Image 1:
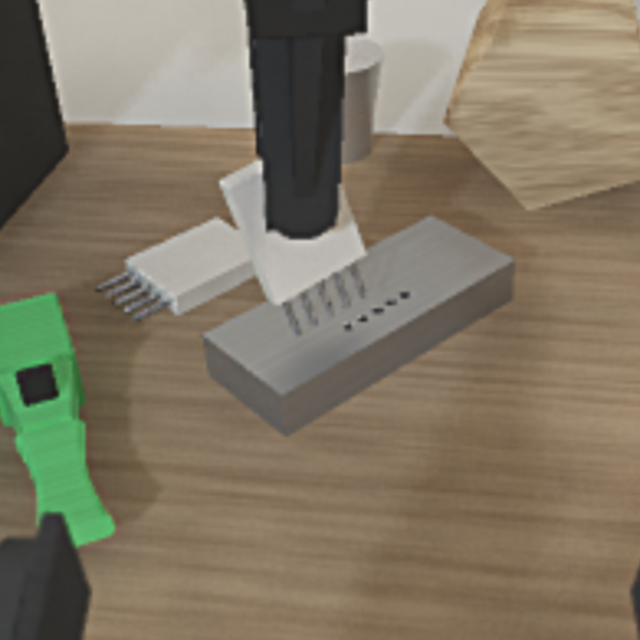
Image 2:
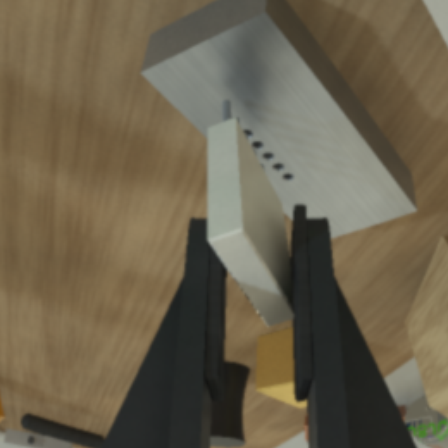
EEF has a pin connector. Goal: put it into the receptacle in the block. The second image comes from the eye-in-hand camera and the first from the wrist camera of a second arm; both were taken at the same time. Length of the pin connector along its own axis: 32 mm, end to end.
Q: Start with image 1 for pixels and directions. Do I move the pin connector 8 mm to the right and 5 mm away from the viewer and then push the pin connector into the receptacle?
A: Not yet. Swing the pin connector's tail end 15 degrees to the right and 4 degrees toward the viewer, pivoting on its tip. Turn it 10 degrees anticlockwise, as seen from its tail end. Then make that move, and slide it straight in.

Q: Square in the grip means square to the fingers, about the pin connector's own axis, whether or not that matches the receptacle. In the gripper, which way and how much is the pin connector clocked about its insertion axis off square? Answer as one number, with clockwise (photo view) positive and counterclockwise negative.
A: -23°
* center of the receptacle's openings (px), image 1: [377, 310]
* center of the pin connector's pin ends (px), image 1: [331, 315]
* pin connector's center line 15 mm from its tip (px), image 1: [304, 245]
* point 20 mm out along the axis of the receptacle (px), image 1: [374, 217]
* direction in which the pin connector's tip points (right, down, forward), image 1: [0.29, 0.82, 0.50]
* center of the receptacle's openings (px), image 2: [268, 156]
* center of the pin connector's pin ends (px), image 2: [243, 136]
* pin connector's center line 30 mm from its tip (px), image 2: [255, 270]
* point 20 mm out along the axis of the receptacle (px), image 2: [264, 253]
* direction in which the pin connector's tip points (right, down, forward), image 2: [-0.07, -0.49, 0.87]
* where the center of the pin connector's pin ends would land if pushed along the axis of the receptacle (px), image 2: [244, 122]
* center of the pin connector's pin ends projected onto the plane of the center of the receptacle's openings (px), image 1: [332, 329]

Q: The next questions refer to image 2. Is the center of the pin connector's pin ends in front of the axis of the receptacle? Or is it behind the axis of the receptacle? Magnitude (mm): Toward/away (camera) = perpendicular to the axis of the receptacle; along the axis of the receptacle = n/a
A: in front, 9 mm

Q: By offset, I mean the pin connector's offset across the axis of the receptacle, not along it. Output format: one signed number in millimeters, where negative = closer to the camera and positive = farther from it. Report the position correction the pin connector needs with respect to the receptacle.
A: 9
